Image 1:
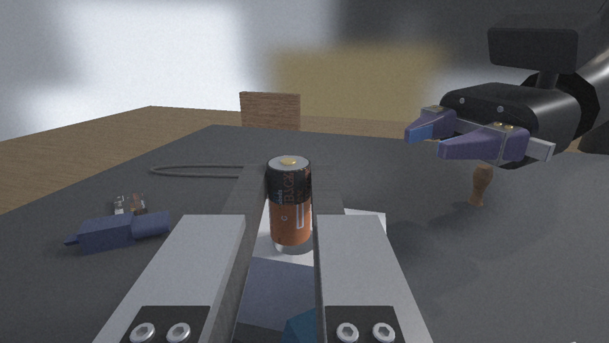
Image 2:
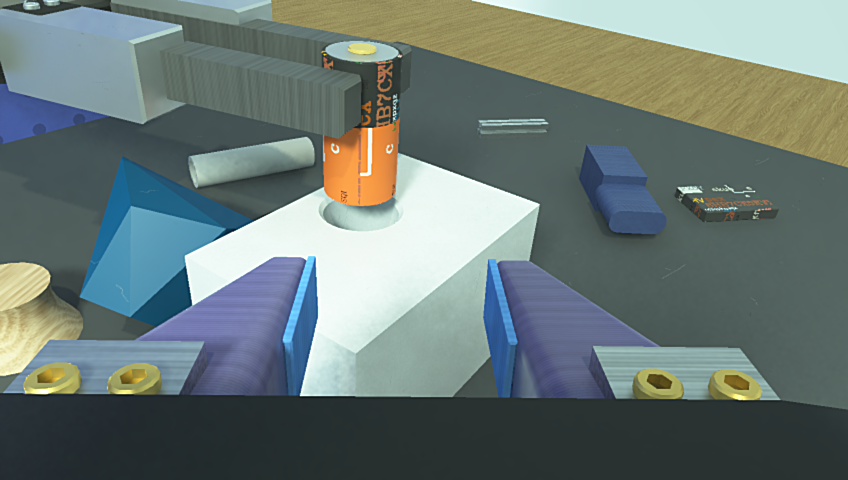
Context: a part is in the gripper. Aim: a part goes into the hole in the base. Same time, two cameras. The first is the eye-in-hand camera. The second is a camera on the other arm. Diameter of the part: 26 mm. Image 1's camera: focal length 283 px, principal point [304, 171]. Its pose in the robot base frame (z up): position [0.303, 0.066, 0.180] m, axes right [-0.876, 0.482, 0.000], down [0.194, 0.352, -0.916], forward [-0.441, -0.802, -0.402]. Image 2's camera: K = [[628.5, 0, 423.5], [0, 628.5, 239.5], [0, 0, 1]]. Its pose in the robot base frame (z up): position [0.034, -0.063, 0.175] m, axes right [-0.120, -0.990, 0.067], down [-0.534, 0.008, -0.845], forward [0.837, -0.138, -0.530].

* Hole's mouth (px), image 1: [295, 239]
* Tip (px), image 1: [290, 233]
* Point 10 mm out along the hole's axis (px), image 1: [294, 227]
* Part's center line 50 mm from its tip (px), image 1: [288, 162]
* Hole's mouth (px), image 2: [361, 209]
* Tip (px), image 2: [360, 189]
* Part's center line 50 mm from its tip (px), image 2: [362, 50]
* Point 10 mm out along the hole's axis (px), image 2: [361, 184]
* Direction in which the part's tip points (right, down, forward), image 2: [-0.07, 0.85, 0.53]
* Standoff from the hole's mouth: 6.4 mm
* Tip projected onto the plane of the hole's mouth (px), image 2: [359, 204]
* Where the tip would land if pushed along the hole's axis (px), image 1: [290, 241]
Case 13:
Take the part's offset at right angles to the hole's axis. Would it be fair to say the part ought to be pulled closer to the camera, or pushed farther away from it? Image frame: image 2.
pulled
